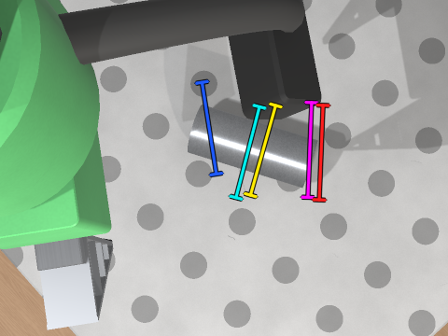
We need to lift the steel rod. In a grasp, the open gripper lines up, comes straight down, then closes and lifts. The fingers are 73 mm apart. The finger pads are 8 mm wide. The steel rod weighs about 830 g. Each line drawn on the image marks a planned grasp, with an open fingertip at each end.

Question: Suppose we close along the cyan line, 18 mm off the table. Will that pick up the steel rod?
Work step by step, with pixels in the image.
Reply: Open fingertips: (236, 197) and (259, 106)
Way in: clear.
The fingers overlap it by 21 mm from their tips.
Width at the pads: 38 mm
Once gripped, the pads press on it head-on.
Weight: about 830 g
Center of mass: (252, 146), 2 mm horizontally from the middle of where it's gripped
The pads can hold that.
Answer: Yes
